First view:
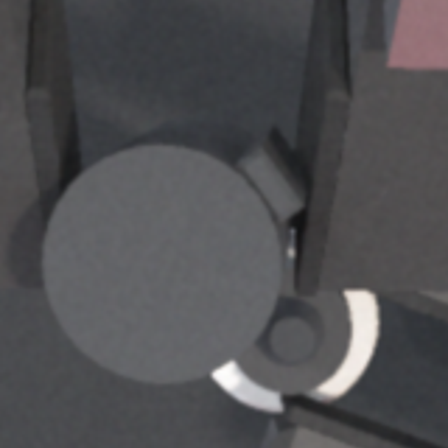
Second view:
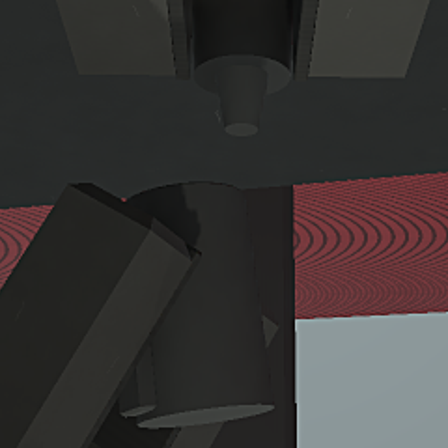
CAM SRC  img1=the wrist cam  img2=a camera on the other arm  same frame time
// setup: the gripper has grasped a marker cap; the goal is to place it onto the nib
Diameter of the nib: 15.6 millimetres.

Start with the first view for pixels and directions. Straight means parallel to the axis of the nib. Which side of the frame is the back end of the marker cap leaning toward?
Left
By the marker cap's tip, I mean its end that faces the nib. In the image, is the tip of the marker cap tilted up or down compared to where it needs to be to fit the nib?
up
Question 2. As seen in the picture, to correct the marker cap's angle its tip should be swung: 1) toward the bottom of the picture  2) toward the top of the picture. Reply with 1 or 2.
1
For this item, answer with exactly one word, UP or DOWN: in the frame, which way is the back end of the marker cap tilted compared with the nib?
DOWN
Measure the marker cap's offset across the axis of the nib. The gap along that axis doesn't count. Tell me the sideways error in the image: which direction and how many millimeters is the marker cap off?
Left, 10 mm
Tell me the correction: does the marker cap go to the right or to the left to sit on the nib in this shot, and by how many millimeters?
To the right, 10 millimeters
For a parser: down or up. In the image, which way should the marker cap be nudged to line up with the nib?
down
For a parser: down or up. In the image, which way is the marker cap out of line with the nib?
up
